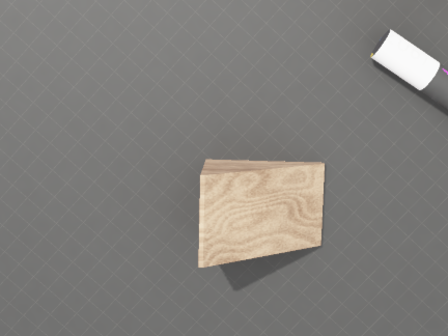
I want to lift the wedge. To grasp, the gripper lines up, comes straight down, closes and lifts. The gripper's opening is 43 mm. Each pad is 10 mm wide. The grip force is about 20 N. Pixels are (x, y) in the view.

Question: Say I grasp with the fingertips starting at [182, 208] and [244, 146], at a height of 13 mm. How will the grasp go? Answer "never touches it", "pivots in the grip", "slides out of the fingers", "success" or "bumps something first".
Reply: slides out of the fingers
